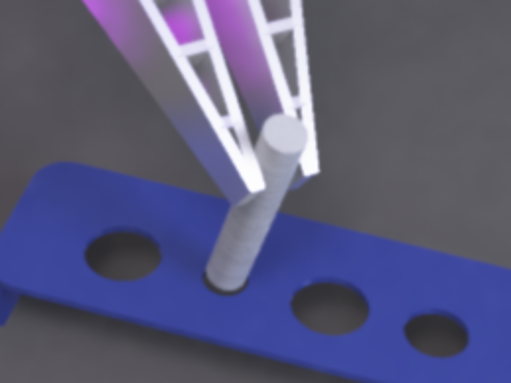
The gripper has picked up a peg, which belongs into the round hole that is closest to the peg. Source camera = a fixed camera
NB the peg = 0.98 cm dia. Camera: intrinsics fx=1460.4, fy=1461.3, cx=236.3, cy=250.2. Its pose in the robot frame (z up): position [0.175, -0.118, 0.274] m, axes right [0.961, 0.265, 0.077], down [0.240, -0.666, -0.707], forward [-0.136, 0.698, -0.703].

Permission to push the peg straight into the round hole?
Not yet. Swing the peg's back end 9° left and 14° away from the camera, pivoting on its tip. Then slide it straight in.
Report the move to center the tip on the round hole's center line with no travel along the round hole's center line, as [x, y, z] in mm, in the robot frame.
[-0.1, 0.1, 0.0]
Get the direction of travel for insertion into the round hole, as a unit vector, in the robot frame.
[0.00, 0.00, -1.00]
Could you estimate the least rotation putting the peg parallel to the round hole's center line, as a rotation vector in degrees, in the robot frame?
[-11, -12, 0]
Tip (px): [226, 272]
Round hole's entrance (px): [225, 279]
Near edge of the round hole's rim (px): [223, 296]
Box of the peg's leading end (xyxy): [206, 254, 246, 290]
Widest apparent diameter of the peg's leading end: 41 px
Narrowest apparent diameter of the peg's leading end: 34 px
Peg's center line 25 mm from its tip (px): [249, 218]
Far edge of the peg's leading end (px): [228, 255]
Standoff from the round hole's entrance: 2.5 mm
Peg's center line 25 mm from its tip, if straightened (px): [234, 196]
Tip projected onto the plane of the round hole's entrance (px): [225, 279]
